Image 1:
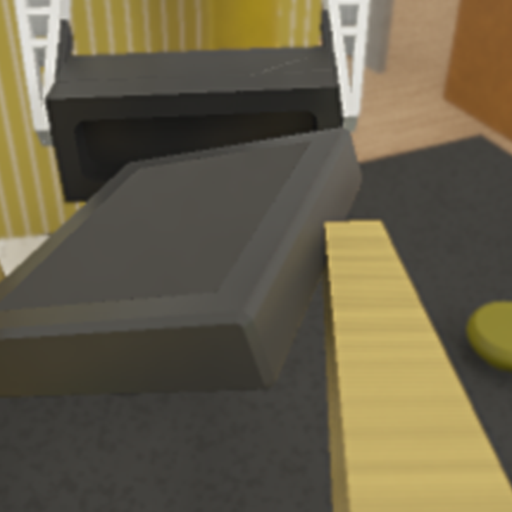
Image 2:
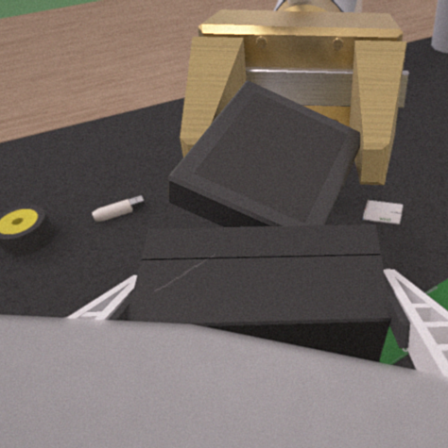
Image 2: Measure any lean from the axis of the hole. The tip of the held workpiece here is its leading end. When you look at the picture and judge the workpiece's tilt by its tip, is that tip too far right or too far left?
The tip is too far left.

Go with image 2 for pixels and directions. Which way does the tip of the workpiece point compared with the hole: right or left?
Left

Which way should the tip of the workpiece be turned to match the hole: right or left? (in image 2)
Right

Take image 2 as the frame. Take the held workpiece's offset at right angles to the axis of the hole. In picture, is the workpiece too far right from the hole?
No
